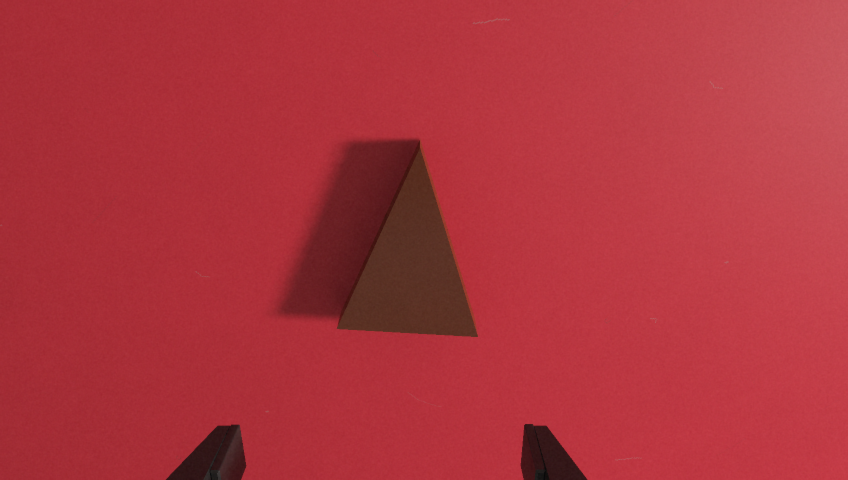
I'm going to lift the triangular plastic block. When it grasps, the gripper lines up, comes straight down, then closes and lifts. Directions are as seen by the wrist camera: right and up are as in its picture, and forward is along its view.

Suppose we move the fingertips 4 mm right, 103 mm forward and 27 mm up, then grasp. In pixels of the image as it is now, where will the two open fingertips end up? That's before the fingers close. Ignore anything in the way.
[328, 300] and [490, 300]

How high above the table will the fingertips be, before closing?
6 mm

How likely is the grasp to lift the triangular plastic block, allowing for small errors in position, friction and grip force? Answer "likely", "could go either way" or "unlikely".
likely

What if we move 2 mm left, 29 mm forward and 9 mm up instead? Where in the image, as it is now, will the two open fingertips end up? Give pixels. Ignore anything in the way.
[268, 382] and [499, 382]

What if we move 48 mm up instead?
[243, 261] and [521, 261]

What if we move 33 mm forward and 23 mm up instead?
[277, 336] and [503, 336]
